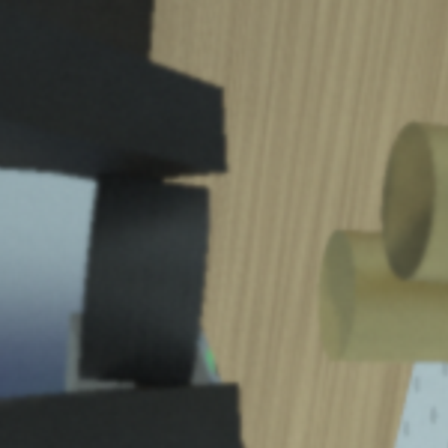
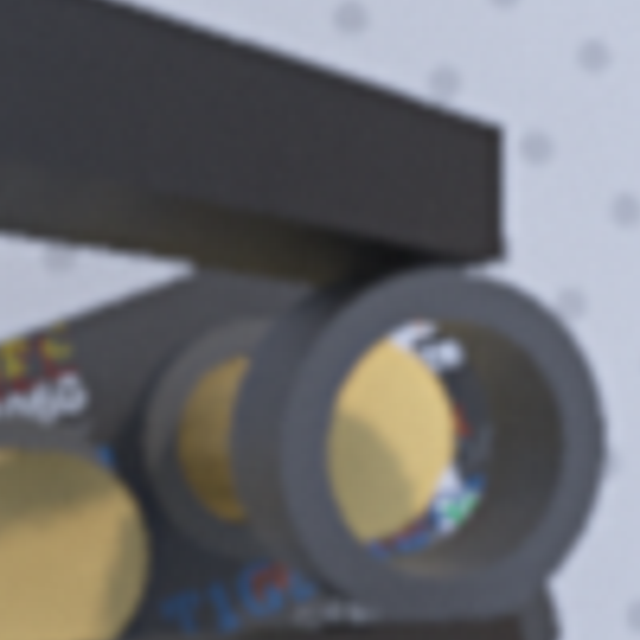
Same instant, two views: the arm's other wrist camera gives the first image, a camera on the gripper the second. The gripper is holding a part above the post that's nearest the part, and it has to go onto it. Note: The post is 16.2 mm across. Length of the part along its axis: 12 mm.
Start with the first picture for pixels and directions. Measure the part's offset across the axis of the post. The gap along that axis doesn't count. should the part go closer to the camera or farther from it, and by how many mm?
farther from the camera, 2 mm

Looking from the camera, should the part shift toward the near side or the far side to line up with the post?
Far side

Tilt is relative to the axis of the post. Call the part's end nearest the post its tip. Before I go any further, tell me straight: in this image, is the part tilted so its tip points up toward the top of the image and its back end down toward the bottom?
No

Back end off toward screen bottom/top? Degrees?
Toward screen top, 4°

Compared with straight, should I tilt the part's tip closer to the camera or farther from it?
Farther from the camera.
